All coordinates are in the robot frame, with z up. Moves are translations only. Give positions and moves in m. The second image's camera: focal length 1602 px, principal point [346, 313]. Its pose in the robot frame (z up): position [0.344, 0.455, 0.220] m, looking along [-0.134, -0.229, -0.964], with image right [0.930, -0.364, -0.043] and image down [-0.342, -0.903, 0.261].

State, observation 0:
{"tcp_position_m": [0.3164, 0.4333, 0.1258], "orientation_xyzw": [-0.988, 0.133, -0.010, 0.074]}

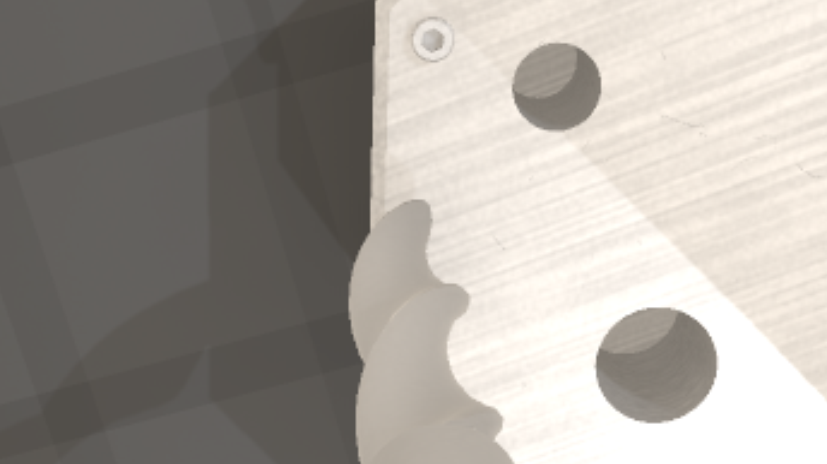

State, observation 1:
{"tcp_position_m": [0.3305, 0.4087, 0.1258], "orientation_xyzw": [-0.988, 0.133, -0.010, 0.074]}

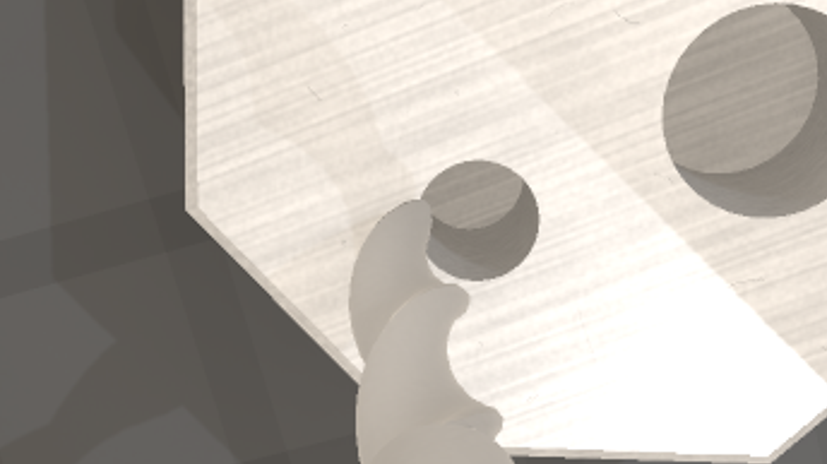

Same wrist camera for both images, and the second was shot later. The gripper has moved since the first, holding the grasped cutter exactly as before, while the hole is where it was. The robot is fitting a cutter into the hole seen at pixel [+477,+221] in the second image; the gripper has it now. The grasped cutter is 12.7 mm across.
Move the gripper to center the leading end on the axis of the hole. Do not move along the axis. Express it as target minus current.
[0.0094, -0.0013, 0.0000]

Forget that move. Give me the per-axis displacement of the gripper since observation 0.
[0.0141, -0.0246, 0.0000]

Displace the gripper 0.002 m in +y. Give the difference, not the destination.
[0.0000, 0.0020, 0.0000]
